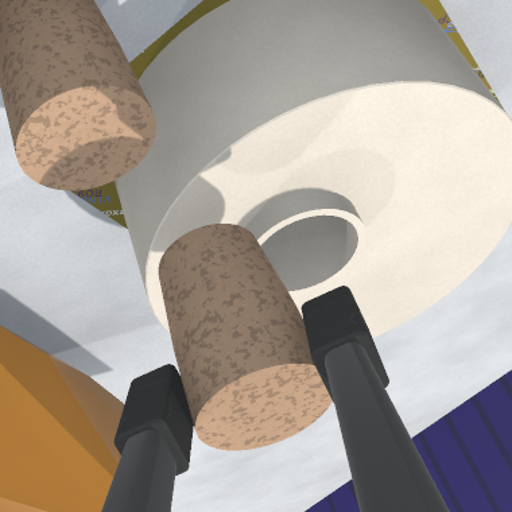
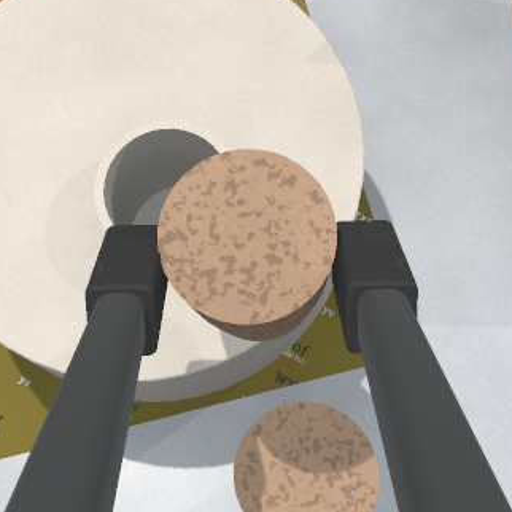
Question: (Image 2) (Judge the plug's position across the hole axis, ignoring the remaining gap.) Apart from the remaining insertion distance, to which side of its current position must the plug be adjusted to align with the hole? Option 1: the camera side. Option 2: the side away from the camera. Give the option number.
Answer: 2

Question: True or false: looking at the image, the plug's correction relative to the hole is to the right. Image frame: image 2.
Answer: False

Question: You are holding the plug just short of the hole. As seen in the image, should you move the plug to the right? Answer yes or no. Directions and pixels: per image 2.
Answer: No

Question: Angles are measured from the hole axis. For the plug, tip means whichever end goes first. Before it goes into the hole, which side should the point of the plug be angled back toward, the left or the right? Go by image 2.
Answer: It should be angled back toward the left.

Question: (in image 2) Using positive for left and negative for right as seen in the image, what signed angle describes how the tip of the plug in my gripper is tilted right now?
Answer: -2°
